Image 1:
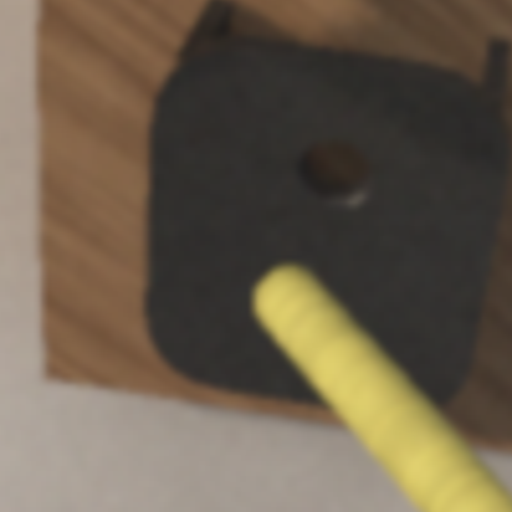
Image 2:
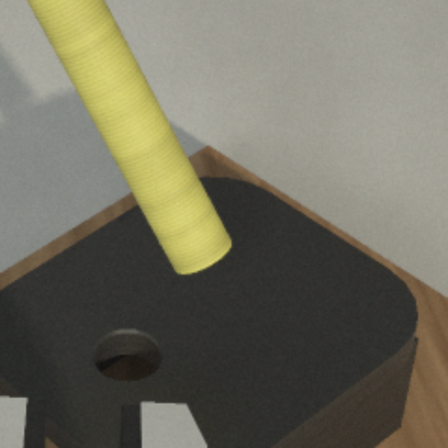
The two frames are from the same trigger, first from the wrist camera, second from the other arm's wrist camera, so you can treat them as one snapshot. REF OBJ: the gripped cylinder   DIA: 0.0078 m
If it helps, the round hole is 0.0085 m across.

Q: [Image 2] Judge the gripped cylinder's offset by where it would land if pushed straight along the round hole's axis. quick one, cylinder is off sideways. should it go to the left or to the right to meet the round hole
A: to the left
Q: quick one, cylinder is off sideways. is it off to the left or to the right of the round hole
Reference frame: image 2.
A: to the right
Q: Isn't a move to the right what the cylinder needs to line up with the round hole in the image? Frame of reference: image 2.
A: No
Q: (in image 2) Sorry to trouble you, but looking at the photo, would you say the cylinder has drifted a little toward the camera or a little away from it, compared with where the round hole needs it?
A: away
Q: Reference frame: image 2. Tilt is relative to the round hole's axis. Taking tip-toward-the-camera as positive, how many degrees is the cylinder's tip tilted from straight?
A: 18.6 degrees
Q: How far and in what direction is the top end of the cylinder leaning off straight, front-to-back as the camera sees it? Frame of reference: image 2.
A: 18.6° away from the camera
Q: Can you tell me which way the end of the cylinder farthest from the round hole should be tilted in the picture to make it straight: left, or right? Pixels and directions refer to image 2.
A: Right
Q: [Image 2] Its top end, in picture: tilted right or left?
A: left
